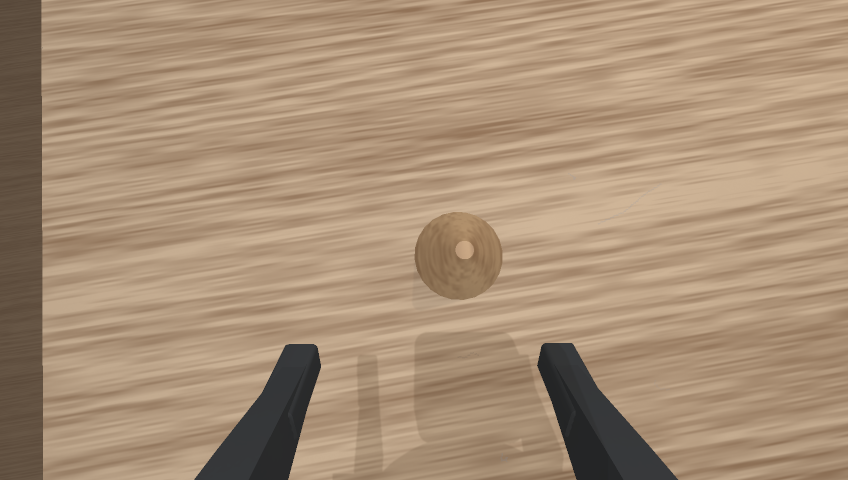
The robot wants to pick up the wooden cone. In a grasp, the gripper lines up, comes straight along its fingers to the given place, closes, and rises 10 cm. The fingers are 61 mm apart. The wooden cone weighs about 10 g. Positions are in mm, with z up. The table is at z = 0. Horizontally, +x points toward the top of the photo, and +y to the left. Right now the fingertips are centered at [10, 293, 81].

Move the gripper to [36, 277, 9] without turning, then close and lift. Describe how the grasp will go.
It slips out of the fingers as they lift.

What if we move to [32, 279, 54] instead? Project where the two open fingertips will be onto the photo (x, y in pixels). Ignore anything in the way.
[382, 276] and [547, 276]
